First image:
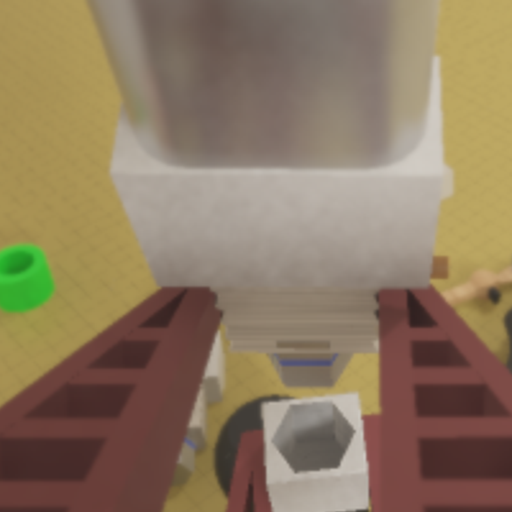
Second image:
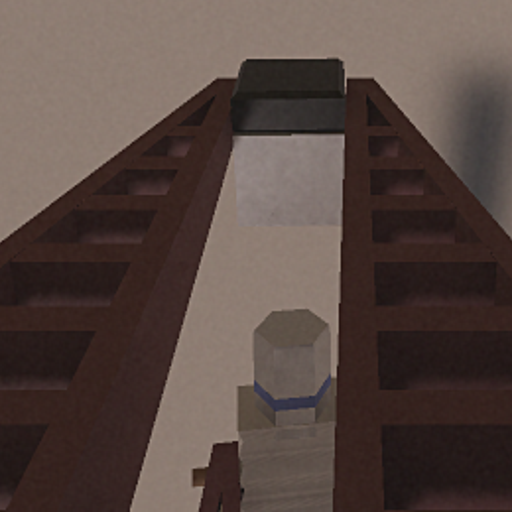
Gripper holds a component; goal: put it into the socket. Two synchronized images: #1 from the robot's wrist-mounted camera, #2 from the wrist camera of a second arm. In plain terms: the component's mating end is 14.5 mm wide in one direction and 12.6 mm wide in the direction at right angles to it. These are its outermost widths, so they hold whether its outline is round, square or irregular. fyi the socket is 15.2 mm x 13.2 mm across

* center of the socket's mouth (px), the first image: (313, 435)
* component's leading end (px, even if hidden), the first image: (310, 351)
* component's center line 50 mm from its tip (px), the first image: (290, 187)
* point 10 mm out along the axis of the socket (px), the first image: (310, 409)
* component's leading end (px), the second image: (291, 327)
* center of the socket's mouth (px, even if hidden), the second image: (294, 201)
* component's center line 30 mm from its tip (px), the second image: (294, 467)
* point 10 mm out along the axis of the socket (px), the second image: (295, 250)
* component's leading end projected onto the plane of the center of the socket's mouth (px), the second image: (287, 198)
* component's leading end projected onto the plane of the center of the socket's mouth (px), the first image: (320, 429)

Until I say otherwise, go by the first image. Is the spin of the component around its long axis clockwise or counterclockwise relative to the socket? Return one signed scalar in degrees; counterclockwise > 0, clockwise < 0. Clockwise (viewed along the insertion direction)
-6.9

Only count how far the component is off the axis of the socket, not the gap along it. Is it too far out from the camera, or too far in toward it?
Too far out from the camera, 1.0 mm.

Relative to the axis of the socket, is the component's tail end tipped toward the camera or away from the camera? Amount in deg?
toward, 8.5°

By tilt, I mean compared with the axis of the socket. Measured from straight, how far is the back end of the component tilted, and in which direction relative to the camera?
8.5°, toward the camera
